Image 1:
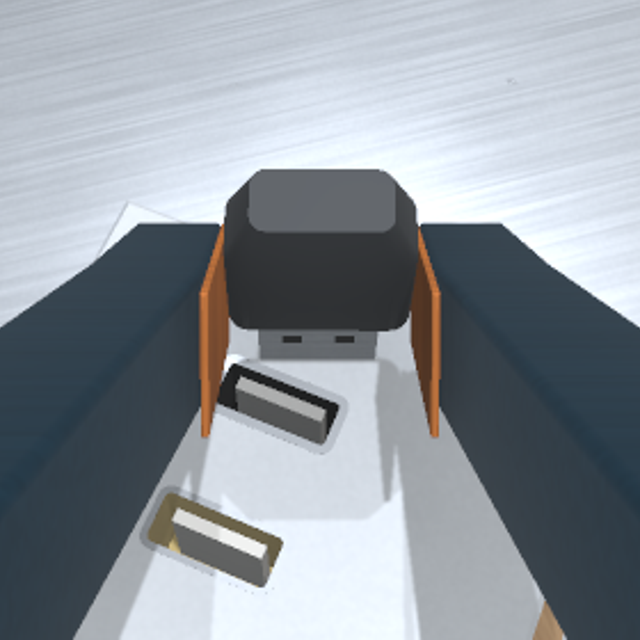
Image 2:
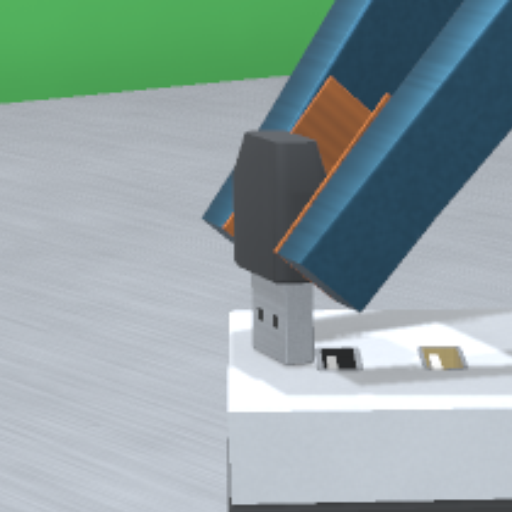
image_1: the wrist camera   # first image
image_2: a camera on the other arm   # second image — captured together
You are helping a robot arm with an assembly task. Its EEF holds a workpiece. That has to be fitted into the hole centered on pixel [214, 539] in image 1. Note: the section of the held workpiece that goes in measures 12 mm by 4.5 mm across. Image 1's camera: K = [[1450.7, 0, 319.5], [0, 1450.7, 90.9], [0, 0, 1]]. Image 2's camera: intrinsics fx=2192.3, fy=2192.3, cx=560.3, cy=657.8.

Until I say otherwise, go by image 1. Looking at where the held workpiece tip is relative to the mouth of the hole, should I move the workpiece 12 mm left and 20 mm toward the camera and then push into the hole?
Not yet. Twist the workpiece 23° clockwise, as seen from its tail end. Then make that move, and guide it straight in.
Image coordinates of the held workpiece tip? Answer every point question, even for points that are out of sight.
(317, 340)
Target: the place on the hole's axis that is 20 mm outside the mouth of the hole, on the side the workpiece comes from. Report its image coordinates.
(200, 469)
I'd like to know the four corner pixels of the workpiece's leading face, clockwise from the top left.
(260, 320), (374, 321), (375, 361), (259, 360)
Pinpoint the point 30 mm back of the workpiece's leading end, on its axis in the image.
(322, 205)
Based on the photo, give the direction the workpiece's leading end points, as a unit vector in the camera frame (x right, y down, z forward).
[-0.02, 0.54, 0.84]
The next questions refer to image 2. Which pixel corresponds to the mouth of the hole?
(442, 358)
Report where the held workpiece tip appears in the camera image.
(283, 355)
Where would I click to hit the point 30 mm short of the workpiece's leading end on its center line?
(280, 143)
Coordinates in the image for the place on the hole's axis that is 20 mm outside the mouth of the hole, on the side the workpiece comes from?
(442, 219)
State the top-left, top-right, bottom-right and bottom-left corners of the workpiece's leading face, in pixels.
(252, 348), (280, 345), (315, 363), (285, 366)
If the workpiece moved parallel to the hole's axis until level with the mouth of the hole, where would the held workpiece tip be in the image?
(283, 357)
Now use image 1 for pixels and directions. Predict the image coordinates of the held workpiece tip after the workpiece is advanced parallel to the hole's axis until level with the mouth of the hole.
(317, 341)
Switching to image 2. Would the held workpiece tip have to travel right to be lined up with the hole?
Yes
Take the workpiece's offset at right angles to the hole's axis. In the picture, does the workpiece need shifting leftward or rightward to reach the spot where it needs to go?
It needs shifting rightward.
